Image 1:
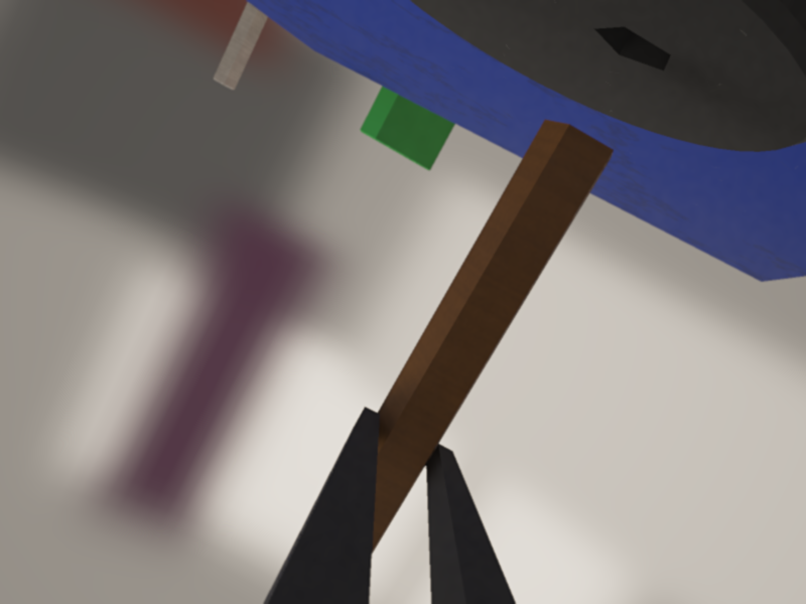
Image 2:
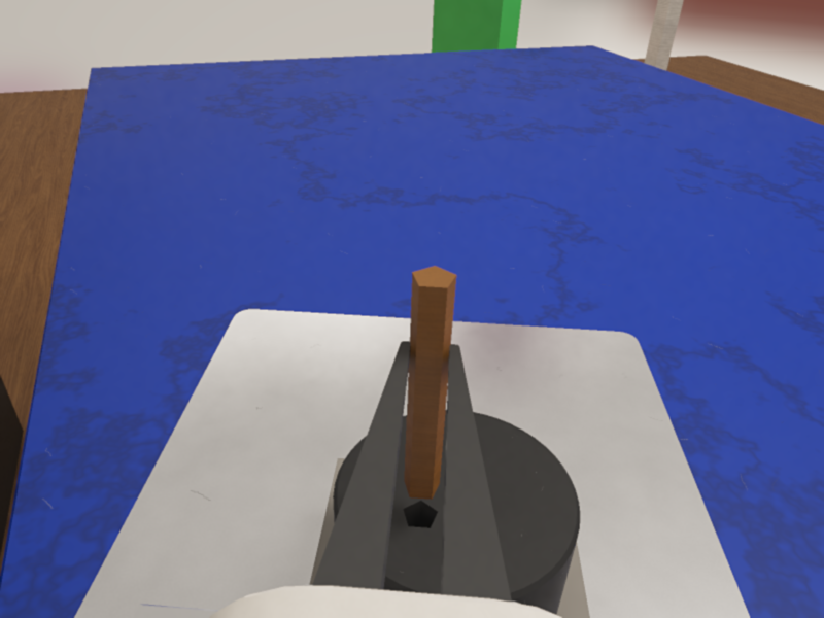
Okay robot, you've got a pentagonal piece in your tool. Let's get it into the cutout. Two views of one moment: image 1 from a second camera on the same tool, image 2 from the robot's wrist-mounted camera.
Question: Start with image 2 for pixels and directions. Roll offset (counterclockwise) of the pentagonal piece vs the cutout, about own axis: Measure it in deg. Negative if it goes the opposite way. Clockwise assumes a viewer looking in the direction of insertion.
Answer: 0
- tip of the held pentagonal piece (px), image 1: (581, 138)
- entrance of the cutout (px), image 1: (634, 47)
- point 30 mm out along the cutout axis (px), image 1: (535, 215)
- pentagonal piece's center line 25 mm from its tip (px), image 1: (503, 271)
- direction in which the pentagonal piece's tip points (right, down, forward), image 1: [0.48, -0.86, -0.19]
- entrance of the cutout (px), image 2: (420, 514)
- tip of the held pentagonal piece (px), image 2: (421, 486)
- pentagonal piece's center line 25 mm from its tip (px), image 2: (424, 436)
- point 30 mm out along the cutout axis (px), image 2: (423, 458)
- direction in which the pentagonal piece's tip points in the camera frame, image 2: [-0.03, 0.84, 0.55]
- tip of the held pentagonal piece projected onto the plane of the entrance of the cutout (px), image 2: (419, 514)
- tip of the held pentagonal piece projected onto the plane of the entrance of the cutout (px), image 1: (634, 48)
